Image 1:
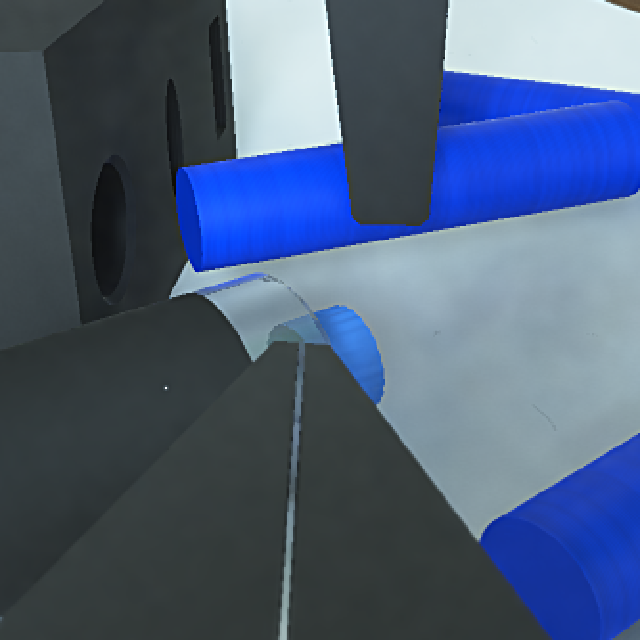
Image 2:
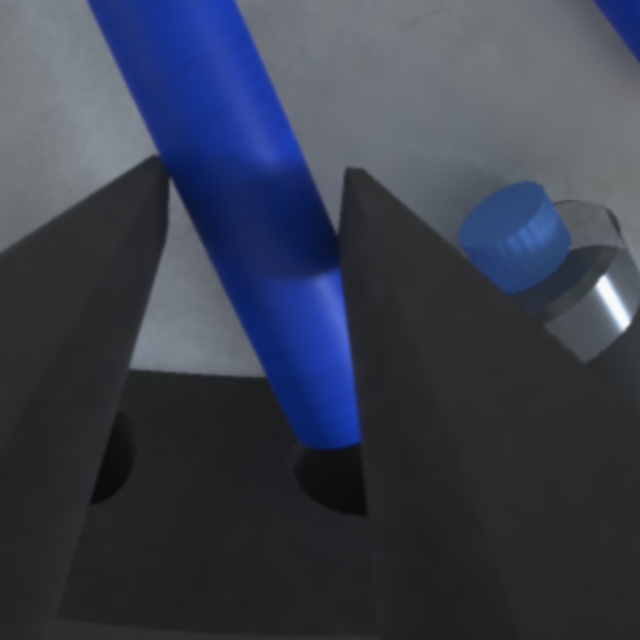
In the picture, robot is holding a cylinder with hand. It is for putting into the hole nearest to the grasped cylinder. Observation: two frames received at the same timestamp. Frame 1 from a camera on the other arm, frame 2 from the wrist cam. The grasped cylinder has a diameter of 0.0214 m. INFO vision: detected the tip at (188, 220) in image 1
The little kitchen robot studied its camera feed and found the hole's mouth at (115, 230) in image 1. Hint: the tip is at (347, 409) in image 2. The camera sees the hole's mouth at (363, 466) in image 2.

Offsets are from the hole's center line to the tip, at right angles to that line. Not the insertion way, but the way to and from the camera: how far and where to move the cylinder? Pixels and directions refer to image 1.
5 mm closer to the camera
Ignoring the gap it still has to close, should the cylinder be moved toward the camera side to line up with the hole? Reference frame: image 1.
Yes
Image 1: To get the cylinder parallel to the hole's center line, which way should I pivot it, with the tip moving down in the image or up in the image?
Up
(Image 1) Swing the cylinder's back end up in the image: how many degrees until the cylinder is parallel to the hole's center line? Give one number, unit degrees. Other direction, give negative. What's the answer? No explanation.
-10.2
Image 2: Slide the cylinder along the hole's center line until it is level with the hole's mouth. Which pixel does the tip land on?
(337, 466)
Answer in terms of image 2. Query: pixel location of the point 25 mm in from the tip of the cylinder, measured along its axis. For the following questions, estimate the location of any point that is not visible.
(298, 302)
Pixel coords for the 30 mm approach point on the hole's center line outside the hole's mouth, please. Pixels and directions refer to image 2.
(386, 336)
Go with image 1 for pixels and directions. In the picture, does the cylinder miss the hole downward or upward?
It misses upward in the picture.
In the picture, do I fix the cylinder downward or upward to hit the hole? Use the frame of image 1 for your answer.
Fix it downward in the picture.
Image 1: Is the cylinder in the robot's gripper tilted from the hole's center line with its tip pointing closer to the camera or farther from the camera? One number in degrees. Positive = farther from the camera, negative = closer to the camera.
-25.0
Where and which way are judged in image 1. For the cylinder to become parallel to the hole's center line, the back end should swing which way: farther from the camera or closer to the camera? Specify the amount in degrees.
25.0° closer
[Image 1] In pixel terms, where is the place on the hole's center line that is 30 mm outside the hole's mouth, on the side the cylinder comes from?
(263, 232)
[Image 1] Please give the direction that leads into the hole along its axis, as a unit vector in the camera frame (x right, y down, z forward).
[-0.97, -0.02, 0.22]
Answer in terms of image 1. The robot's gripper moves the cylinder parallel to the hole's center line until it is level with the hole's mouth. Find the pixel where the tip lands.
(122, 219)
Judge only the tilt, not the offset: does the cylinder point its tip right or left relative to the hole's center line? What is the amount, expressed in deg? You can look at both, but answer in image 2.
26.3° right
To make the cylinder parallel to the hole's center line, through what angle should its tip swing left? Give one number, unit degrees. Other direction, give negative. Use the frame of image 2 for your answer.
+26.3
